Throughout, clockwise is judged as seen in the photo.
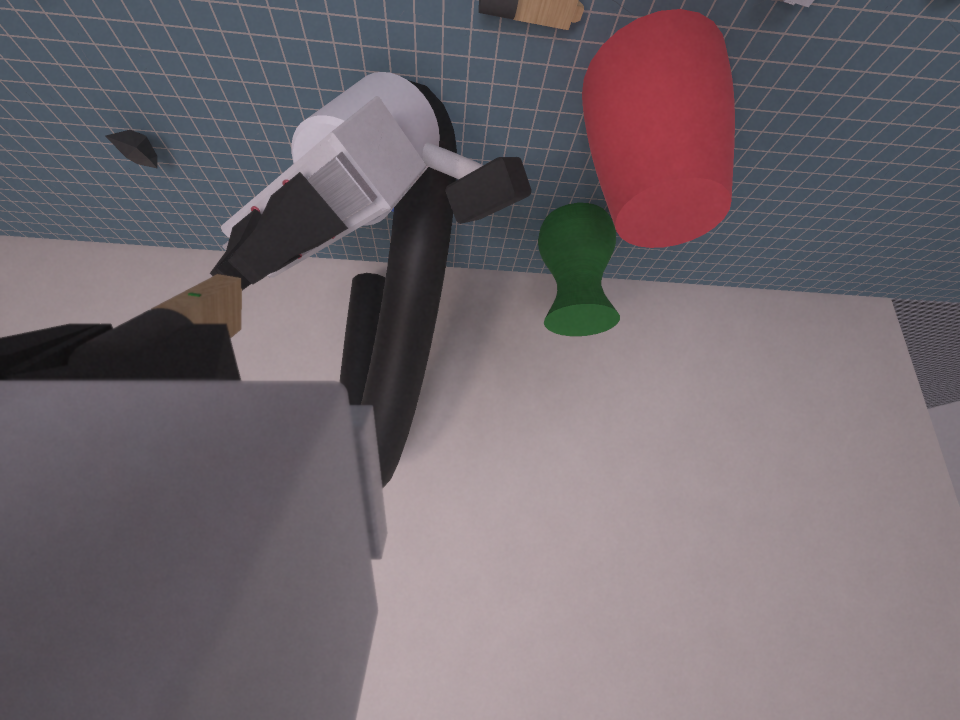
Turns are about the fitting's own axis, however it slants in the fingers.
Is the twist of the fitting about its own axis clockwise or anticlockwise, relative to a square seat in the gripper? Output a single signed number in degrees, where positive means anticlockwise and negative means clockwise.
-11
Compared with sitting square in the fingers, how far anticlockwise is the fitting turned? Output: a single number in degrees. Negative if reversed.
-11
